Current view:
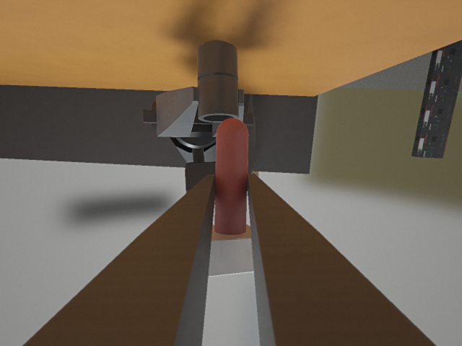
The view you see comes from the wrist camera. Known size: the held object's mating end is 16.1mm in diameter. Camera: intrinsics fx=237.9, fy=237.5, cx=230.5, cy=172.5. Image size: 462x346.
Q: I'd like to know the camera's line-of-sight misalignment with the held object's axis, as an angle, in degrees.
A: 78°
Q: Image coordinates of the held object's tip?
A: [232, 118]
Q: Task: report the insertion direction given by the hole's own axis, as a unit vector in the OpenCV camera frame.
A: [-0.02, -1.00, -0.01]
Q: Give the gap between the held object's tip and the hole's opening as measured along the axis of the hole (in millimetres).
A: 4 mm
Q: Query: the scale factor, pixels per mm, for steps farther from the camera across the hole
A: 0.4
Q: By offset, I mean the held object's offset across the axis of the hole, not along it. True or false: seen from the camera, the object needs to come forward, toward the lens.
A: False
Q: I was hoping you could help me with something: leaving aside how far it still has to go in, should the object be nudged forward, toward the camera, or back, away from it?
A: back
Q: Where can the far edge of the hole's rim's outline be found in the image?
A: [219, 121]
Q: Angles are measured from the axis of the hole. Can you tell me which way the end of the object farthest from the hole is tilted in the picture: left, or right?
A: Left
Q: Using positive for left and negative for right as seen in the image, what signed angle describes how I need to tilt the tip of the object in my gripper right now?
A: 2°
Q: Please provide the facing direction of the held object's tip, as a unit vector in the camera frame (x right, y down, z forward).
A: [0.02, -1.00, -0.02]
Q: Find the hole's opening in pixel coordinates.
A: [218, 118]
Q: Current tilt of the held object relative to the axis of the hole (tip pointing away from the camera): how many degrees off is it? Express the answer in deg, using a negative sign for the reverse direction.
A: -1
